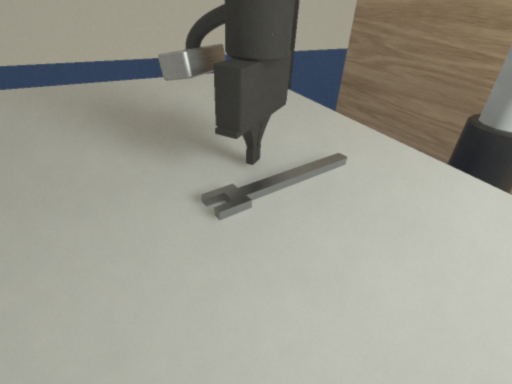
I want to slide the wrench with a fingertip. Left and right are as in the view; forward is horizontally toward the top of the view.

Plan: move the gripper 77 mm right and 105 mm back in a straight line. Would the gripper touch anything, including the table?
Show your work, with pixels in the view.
Path of the gripper's tip: [253, 161] to [345, 225]
Height above the table: 4 mm to 4 mm
After 34 mm, a finger hits the wrench at [273, 175].
Answer: Yes
